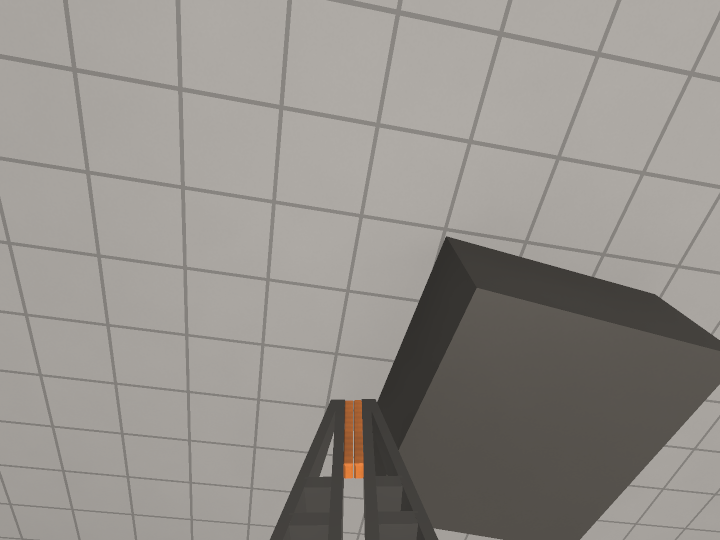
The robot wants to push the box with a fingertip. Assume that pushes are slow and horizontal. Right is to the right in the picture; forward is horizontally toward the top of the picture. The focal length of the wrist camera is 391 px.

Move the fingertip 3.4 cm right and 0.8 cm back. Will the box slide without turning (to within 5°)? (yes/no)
yes

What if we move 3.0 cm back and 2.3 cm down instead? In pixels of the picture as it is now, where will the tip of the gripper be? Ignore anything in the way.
(353, 417)

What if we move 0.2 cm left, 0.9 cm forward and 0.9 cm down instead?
(345, 365)

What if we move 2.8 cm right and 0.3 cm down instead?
(442, 396)
